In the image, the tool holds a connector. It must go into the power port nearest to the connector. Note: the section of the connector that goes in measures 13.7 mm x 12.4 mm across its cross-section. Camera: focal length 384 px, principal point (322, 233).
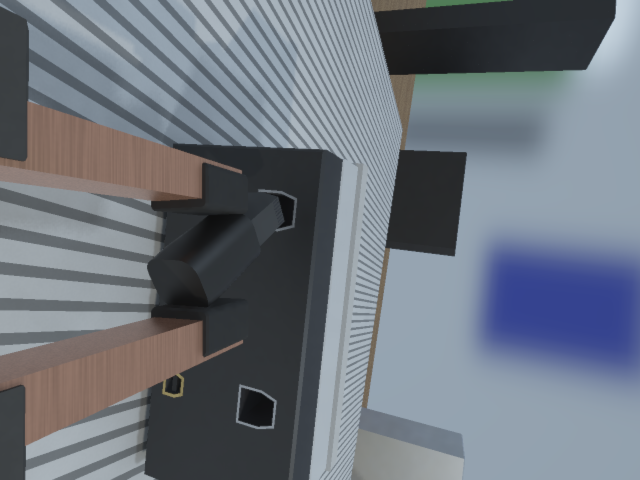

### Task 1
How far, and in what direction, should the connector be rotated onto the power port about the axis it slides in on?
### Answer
7 degrees clockwise

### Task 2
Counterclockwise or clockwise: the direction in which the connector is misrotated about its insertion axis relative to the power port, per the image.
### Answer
counterclockwise

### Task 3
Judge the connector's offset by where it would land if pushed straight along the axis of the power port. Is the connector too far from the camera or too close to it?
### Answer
Too close to the camera, by 2.9 mm.

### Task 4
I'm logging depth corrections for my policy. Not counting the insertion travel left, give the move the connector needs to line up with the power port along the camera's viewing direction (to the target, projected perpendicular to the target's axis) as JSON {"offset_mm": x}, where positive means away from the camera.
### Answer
{"offset_mm": 2.9}

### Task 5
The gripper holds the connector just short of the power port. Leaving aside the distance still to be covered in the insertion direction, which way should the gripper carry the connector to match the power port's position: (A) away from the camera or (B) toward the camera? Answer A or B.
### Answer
A

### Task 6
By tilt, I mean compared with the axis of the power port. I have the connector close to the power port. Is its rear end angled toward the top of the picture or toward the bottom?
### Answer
Bottom
